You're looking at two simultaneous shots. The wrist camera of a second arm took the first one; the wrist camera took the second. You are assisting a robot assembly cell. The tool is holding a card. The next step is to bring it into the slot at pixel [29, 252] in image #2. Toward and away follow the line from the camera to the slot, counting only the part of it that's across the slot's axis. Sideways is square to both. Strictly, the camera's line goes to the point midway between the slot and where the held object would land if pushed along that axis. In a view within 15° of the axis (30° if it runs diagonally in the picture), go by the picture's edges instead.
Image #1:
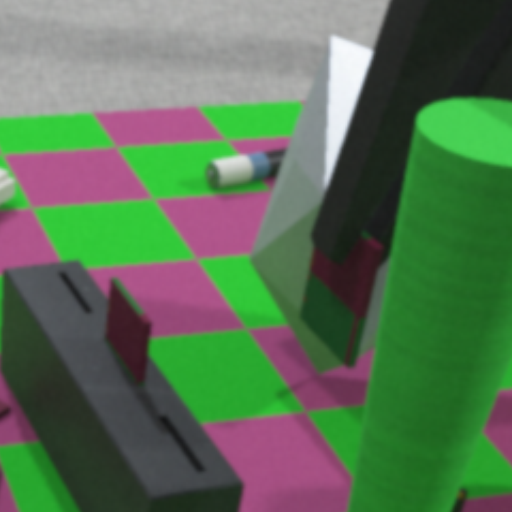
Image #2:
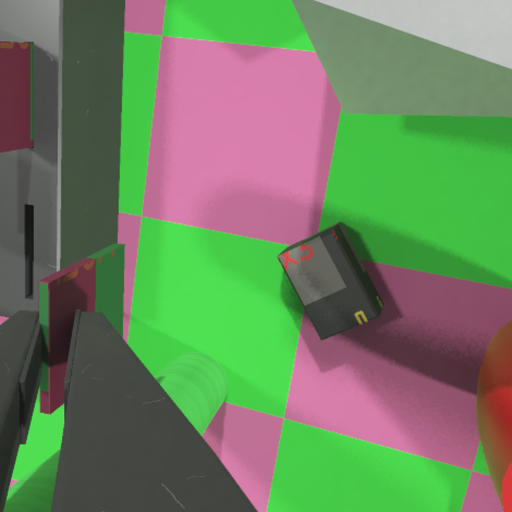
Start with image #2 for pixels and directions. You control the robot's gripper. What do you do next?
Shift the card 18.9 mm up in the image and 29.8 mm farther from the camera. Then guide it straight in.
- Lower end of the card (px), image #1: (326,342)
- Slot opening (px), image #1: (181,443)
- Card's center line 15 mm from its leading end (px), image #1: (338,288)
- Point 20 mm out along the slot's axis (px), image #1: (191,375)
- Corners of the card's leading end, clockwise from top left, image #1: (298,318), (306,317), (355,368), (347,369)
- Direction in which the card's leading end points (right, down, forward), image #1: [-0.04, 0.79, 0.62]
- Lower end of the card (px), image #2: (119,300)
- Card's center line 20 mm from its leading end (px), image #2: (75,328)
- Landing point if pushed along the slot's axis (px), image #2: (160,273)
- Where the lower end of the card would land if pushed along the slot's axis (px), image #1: (309,423)
